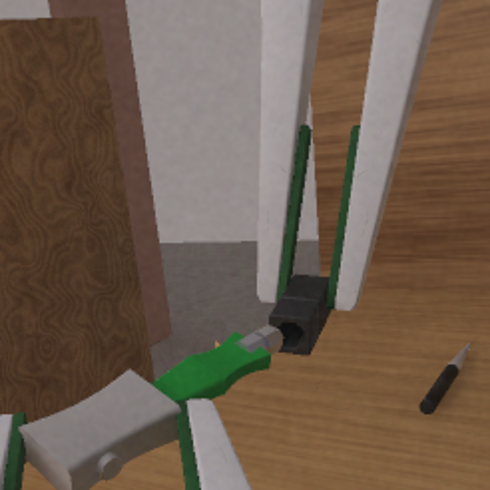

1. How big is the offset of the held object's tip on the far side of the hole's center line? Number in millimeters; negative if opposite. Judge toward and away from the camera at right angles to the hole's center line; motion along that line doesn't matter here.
-6.4

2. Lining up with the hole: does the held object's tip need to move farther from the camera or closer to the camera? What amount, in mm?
Farther, 6.4 mm

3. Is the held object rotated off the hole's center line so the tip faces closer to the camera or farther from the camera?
Closer

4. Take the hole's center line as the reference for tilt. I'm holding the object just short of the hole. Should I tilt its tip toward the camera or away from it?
Away from the camera.

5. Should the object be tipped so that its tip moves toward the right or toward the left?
Its tip should move toward the left.

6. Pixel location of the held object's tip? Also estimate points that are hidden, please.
(276,336)

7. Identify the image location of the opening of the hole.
(289,335)

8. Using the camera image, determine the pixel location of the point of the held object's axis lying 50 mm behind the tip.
(101,433)

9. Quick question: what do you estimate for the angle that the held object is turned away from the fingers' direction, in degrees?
54°

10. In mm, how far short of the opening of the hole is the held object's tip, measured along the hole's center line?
12.7 mm

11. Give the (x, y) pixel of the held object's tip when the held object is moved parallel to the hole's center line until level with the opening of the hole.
(290,310)
